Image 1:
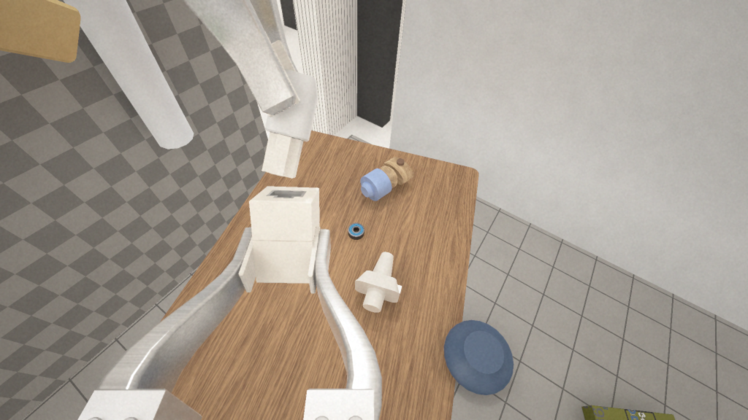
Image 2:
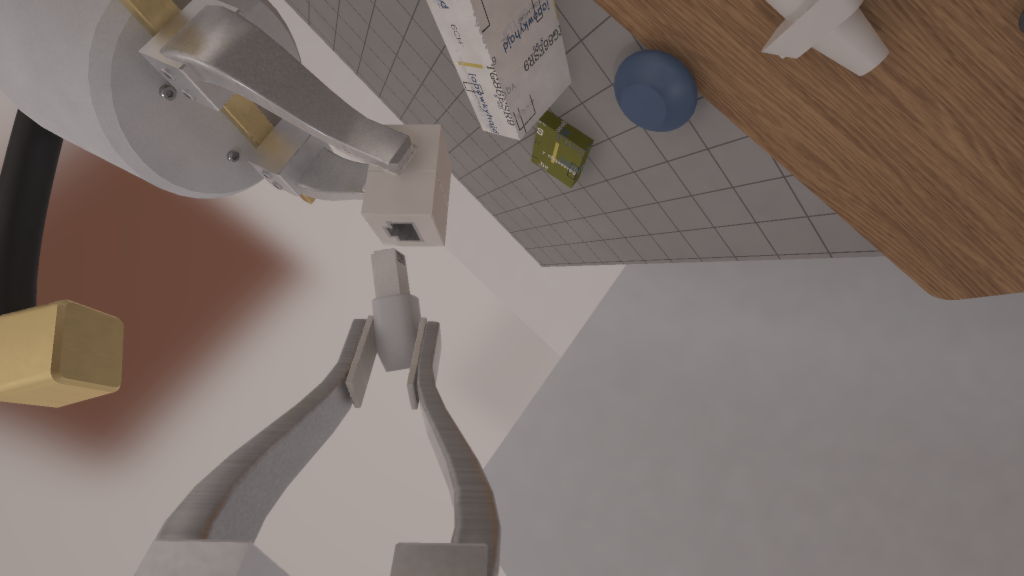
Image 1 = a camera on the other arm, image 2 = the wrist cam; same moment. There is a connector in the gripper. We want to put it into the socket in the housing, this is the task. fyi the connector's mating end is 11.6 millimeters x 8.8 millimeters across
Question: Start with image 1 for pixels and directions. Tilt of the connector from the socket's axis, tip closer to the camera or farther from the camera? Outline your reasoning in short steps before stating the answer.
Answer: If it were straight, the connector would be seen about 78° from end-on
It's seen about 85° from end-on
Its back end leans 85 - 78 = 7° farther from the camera, so its tip points closer to the camera
Answer: Closer
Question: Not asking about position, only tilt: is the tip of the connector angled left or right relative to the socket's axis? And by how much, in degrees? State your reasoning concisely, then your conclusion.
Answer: Tip at (279, 174)
30 mm back along its center line: (295, 96)
If it were straight, that would be at (274, 91)
The difference has a component of 21.3 px right
At about 2.84 px/mm, that's 21.3 / 2.84 = 7.5 mm
Its back end leans asin(7.5 / 30) = 14° that way, so its tip points left
Answer: Left, 14°
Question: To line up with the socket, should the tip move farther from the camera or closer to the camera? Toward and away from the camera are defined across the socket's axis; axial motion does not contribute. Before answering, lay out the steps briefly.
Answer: Image 1: tip at (279, 174), socket at (287, 193)
Image 2: tip at (389, 253), socket at (405, 232)
Let g be the gap along the axis, d the offset away from image 1's camera, and s the offset to the right in image 1
s ≈ -2.7 mm
In image 1 it looks 7.5 mm out along the axis: 0.96 g + 0.26 d = 7.5
In image 2 it looks -4.2 mm across the axis (right is positive): 0.85 d + 0.53 s = -4.2
Solving: g = 8.7 mm, d = -3.3 mm
Answer: Farther
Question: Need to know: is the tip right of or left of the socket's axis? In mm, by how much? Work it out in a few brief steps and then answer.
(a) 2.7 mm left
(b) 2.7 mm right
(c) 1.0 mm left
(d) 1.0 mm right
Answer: Tip at (279, 174), socket at (287, 193)
Gap along the axis ≈ 8.6 mm
Pushed straight in, it lands at (280, 195)
Its miss has a component of 6.9 px left
Scale that way ≈ 2.59 px/mm
Offset = 6.9 / 2.59 = 2.7 mm
Answer: a
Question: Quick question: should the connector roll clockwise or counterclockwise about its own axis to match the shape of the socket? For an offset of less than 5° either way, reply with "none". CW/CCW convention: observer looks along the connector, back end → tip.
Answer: none
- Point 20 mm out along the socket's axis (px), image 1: (284, 143)
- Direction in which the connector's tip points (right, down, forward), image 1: [-0.25, 0.96, 0.12]
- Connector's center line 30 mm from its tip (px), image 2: (401, 344)
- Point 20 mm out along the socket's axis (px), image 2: (398, 287)
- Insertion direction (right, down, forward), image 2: [0.02, -0.94, 0.34]
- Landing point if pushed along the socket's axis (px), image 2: (393, 229)
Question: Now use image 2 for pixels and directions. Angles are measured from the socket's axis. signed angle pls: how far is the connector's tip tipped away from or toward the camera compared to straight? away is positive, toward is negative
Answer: -9°
